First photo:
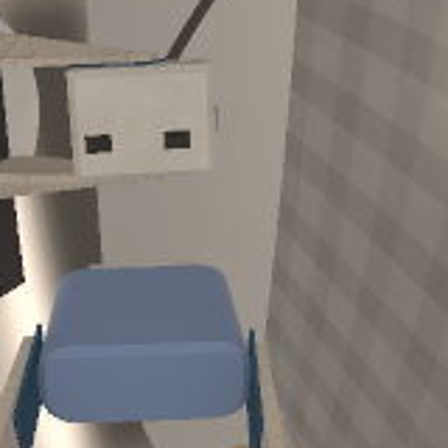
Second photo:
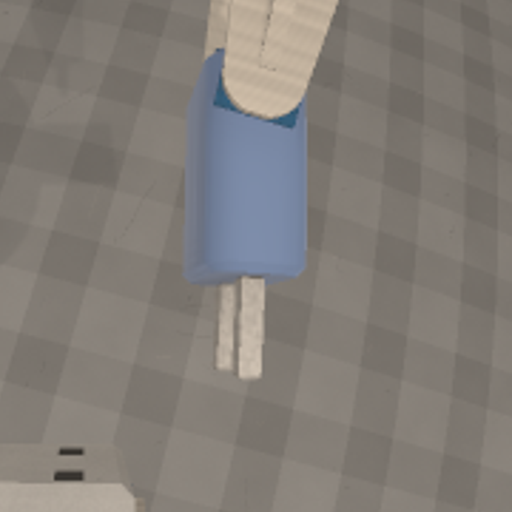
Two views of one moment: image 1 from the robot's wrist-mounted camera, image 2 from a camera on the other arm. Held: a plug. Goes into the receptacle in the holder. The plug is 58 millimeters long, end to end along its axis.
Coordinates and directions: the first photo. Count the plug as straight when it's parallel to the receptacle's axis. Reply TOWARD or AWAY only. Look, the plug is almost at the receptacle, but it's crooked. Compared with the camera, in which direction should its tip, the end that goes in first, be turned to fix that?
AWAY

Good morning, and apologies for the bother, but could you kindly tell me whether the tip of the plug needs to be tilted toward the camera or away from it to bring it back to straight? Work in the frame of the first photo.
Away

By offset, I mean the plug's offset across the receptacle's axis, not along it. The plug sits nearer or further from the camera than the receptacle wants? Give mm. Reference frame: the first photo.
Further, 31 mm.

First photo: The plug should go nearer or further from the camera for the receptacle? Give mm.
Nearer, 31 mm.

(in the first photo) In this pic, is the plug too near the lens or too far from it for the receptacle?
Too far

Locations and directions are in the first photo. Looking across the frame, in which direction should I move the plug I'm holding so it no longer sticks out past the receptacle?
To the left.

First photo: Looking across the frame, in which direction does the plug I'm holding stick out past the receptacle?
To the right.

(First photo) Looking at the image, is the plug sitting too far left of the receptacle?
No
